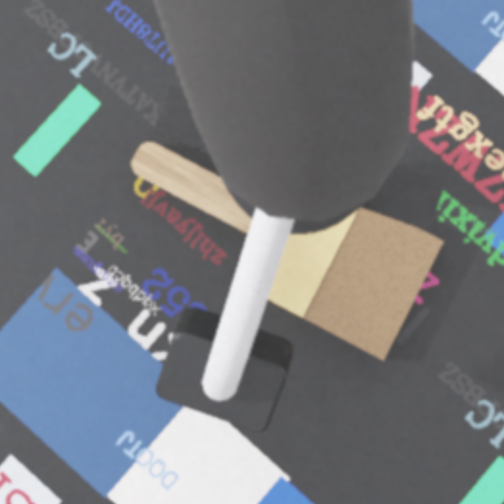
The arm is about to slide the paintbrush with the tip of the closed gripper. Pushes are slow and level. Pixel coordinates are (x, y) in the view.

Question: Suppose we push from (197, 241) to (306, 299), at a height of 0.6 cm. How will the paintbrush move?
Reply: It slides, and turns counterclockwise by about 20° (seen from above).
